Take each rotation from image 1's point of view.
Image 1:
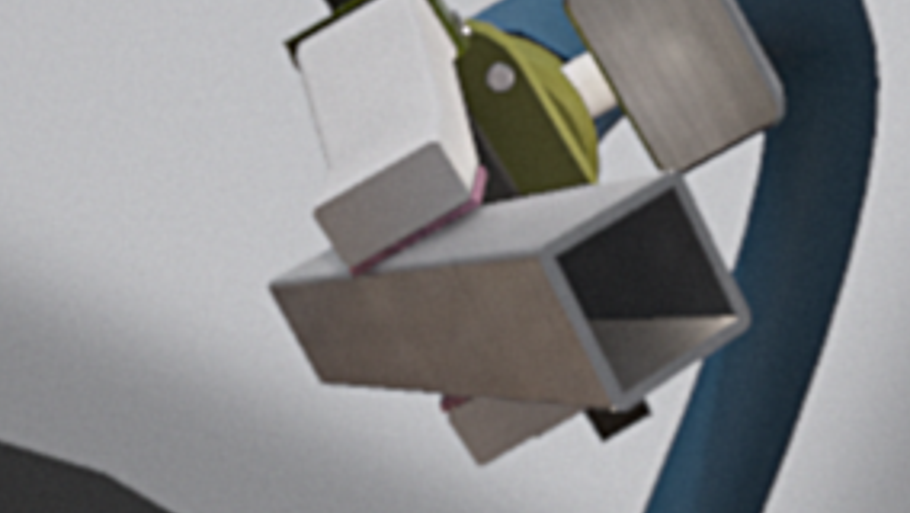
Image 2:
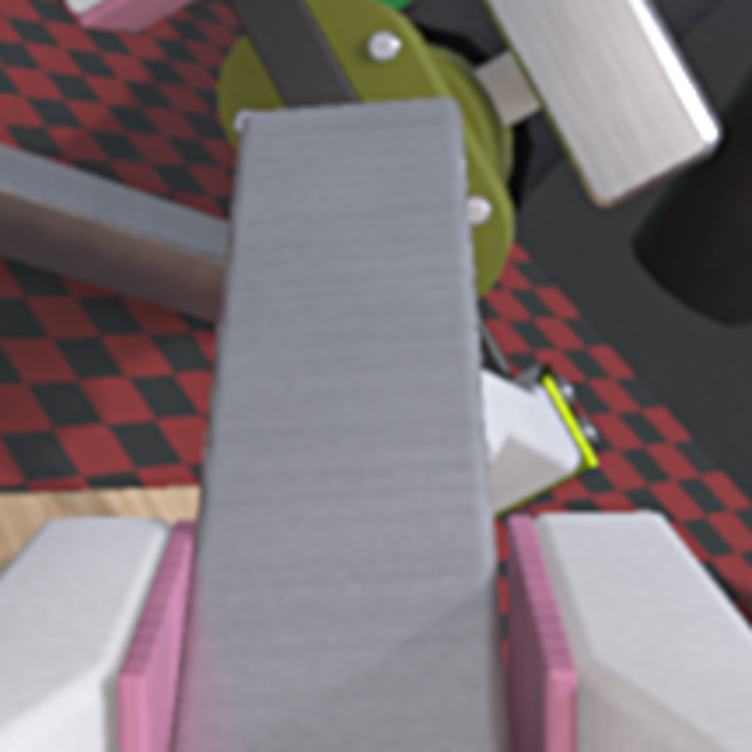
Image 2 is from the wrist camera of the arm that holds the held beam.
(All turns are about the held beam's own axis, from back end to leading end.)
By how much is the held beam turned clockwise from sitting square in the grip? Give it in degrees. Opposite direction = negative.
5
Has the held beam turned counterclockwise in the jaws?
No
